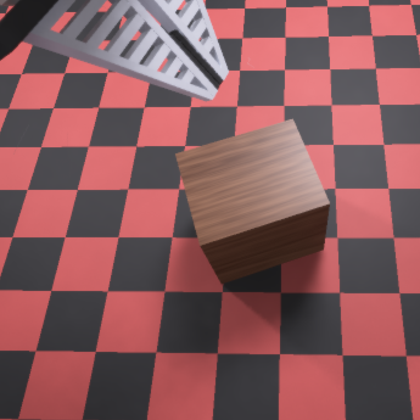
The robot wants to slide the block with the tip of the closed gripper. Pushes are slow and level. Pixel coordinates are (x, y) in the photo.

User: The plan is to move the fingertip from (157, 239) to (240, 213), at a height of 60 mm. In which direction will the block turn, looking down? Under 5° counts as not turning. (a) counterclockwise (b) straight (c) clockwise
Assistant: a
